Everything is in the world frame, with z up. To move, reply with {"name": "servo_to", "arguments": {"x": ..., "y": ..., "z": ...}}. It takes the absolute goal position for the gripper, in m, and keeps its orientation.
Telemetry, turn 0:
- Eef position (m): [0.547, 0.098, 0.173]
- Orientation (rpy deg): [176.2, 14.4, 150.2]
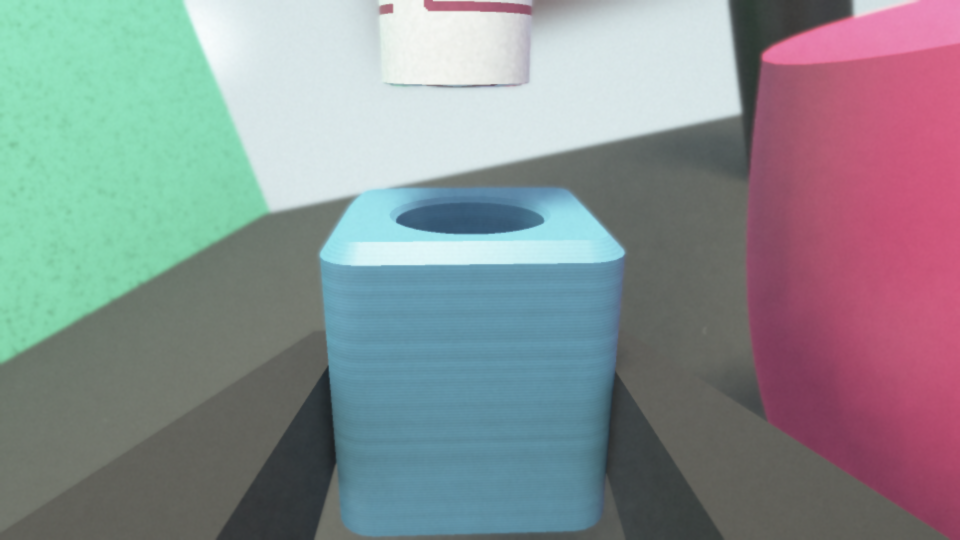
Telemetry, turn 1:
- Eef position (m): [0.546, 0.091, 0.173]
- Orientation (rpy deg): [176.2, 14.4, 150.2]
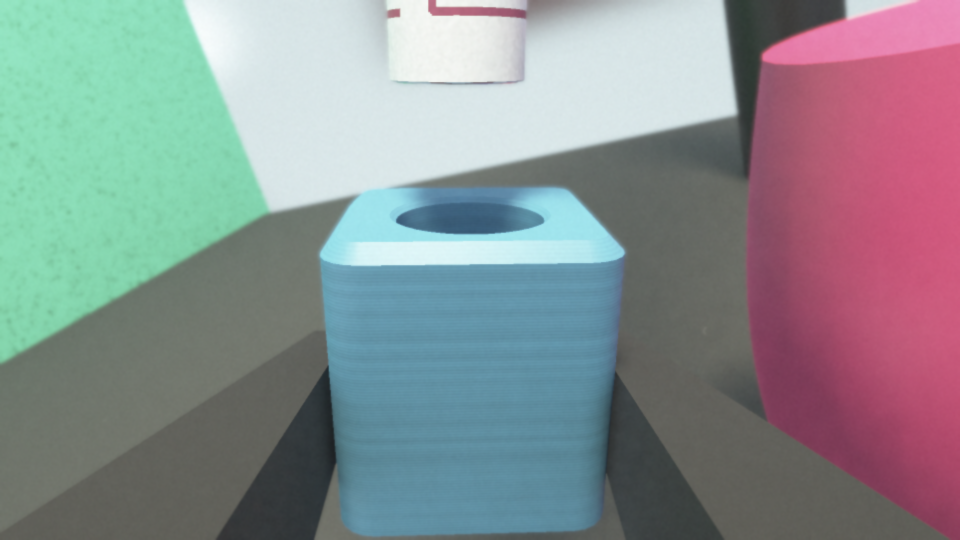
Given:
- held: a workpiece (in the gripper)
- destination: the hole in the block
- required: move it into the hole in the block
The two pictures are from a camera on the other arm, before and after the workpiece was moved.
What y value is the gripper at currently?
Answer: 0.091 m
